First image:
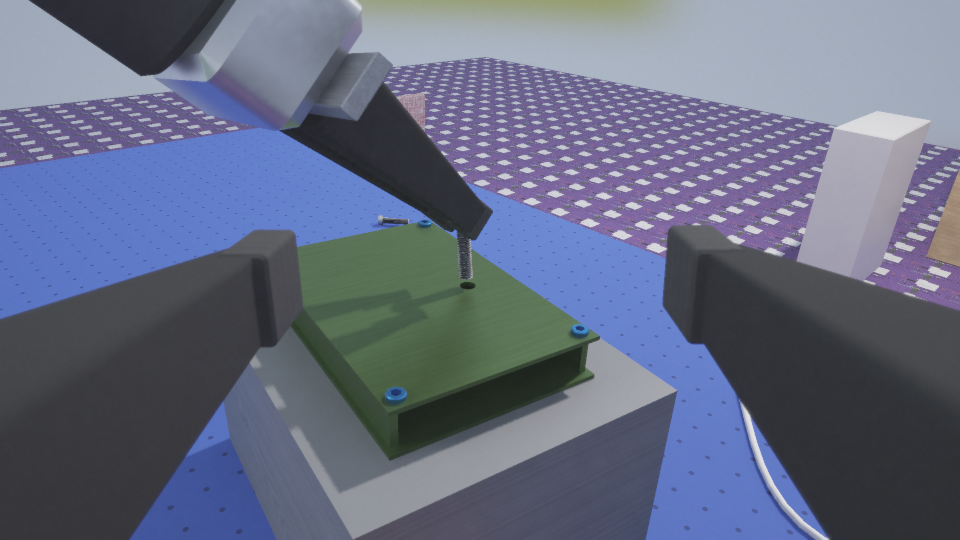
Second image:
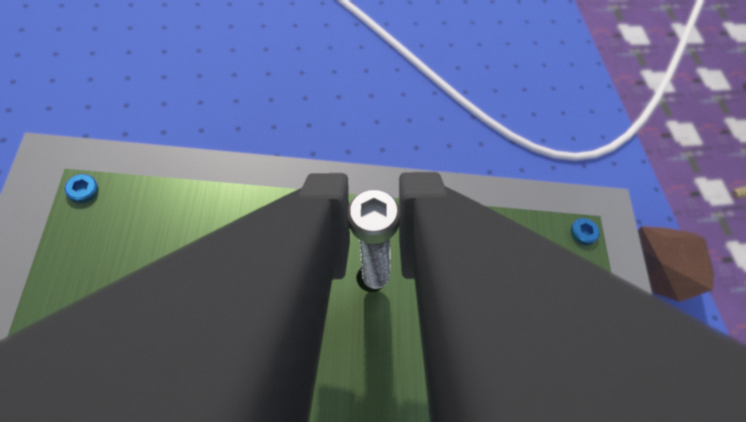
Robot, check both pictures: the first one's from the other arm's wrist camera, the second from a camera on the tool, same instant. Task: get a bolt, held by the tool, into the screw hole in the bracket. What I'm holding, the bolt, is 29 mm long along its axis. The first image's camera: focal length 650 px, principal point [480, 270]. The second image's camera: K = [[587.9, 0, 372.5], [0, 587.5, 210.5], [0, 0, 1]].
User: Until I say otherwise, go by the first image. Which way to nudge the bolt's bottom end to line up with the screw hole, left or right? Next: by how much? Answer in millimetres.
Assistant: Right, 1 mm
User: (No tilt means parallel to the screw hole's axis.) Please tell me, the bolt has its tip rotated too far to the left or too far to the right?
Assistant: Too far to the right.
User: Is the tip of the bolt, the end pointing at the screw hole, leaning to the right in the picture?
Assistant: Yes
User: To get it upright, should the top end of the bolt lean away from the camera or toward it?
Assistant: toward
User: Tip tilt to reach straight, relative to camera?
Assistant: 7.4° away from the camera.
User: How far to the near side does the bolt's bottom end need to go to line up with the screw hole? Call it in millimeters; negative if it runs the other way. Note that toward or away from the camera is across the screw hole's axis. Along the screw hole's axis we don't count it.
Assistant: -1
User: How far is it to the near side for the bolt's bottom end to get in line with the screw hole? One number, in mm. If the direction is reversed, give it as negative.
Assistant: -1
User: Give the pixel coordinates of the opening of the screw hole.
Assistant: [467, 285]
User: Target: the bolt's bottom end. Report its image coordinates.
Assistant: [465, 277]
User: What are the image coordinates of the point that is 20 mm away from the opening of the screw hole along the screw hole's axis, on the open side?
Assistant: [469, 242]
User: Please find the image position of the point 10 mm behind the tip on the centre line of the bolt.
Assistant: [464, 255]
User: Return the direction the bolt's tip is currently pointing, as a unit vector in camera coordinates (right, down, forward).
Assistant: [0.05, 0.94, 0.33]
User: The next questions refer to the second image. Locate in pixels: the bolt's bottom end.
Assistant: [376, 276]
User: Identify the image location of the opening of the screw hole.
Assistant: [371, 278]
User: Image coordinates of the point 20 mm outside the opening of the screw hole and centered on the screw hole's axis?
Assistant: [384, 238]
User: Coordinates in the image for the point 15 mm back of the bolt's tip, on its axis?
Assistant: [375, 246]
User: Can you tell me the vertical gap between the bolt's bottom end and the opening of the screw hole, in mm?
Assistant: 4 mm
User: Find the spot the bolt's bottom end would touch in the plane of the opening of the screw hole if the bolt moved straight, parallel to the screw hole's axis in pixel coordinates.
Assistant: [373, 284]
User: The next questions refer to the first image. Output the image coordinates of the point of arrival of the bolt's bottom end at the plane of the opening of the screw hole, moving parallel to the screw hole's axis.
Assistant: [465, 287]
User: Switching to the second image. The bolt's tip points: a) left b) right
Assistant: b
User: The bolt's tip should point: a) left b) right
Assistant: a
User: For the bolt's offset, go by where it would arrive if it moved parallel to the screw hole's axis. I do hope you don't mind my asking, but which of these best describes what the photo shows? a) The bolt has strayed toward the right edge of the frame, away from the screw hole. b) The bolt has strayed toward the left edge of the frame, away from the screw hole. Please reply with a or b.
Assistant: a
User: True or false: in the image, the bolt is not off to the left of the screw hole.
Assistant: True
